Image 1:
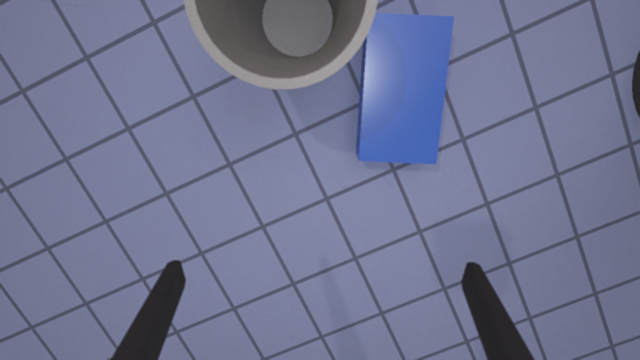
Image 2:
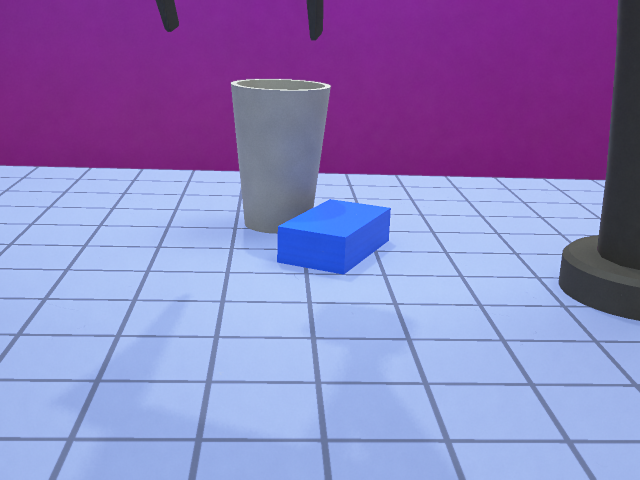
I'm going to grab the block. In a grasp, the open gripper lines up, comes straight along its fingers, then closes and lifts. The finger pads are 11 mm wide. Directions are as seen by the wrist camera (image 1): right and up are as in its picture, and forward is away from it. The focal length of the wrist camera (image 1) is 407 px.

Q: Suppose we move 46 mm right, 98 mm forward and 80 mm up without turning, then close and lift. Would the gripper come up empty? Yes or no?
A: No

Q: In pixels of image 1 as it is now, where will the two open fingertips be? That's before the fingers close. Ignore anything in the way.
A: [331, 79] and [484, 79]

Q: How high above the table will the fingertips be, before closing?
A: 10 mm

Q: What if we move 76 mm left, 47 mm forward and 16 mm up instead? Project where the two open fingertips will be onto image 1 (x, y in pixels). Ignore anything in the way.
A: [33, 206] and [233, 207]

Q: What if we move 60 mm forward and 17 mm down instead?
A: [229, 278] and [415, 279]

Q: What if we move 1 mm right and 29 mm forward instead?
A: [213, 252] and [437, 254]

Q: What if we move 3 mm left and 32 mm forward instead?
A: [204, 251] and [423, 252]

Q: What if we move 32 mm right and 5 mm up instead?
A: [293, 255] and [574, 257]

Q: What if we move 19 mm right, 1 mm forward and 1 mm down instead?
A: [251, 274] and [528, 276]
